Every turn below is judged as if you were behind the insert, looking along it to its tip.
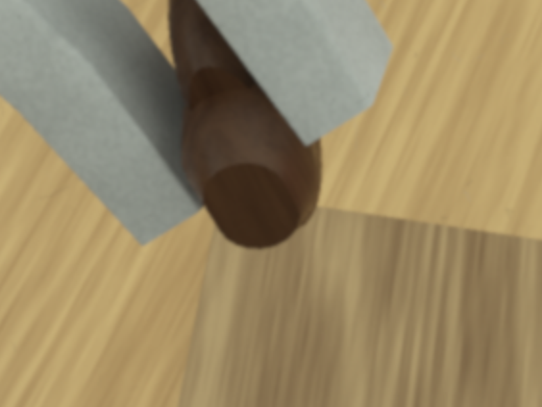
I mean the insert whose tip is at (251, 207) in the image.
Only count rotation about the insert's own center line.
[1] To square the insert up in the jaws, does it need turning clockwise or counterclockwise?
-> clockwise
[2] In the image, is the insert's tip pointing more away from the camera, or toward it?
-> toward
